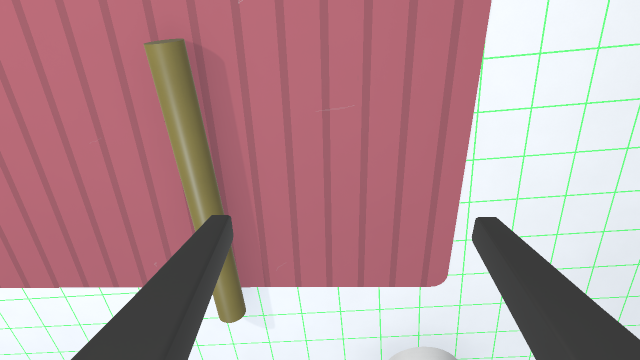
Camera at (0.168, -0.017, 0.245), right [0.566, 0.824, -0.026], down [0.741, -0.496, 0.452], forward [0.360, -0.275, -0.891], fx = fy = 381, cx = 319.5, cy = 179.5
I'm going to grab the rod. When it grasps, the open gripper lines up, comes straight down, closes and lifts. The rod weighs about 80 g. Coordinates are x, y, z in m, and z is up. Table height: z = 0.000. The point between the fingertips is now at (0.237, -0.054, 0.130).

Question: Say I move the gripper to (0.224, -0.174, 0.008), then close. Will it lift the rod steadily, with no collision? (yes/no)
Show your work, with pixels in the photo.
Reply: Open fingertips: (133, 196) and (253, 197)
Their height above the table: 0.008 m
Way in: clear.
The fingers overlap it by 0.014 m from their tips.
Width at the pads: 0.023 m
Once gripped, the pads press on it head-on.
Weight: about 80 g
Center of mass: (204, 201), 0.002 m horizontally from the middle of where it's gripped
The pads can hold that.
Answer: yes

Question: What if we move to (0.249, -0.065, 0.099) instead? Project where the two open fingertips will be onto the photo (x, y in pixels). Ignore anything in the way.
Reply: (246, 218) and (437, 220)

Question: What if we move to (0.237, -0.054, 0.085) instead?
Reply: (254, 172) and (440, 172)
